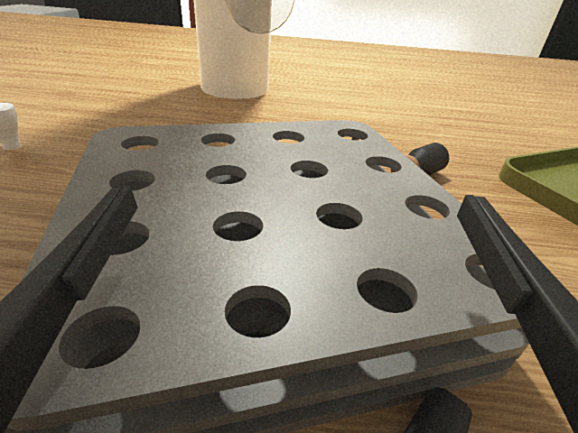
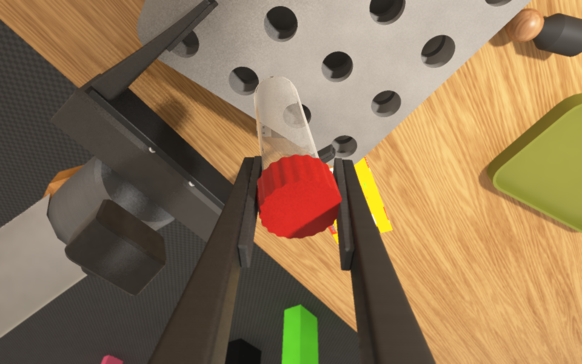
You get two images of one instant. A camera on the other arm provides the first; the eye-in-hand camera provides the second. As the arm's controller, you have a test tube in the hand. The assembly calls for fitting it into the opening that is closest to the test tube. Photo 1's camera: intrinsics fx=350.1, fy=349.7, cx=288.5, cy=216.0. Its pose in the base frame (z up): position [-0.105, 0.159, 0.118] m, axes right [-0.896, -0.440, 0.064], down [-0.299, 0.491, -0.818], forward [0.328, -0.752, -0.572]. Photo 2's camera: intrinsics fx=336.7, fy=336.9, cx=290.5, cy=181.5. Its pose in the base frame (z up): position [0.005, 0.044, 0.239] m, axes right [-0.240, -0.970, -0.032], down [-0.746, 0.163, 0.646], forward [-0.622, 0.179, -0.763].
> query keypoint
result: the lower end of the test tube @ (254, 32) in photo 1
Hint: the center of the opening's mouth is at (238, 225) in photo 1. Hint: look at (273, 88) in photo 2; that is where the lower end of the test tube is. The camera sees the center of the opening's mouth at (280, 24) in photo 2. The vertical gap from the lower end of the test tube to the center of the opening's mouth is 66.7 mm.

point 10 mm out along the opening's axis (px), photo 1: (237, 203)
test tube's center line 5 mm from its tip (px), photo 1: (257, 10)
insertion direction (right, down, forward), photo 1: [-0.06, 0.82, 0.57]
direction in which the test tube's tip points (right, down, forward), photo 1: [-0.19, 0.86, 0.47]
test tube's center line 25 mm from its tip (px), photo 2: (280, 119)
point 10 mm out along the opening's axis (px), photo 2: (279, 30)
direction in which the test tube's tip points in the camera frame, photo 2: [-0.14, -0.66, 0.74]
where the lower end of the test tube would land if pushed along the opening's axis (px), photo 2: (282, 38)
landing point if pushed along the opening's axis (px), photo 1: (253, 233)
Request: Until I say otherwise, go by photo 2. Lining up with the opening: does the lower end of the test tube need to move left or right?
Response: left
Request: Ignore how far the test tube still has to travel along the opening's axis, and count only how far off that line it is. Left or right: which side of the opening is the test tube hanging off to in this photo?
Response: right
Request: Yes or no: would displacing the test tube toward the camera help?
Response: Yes
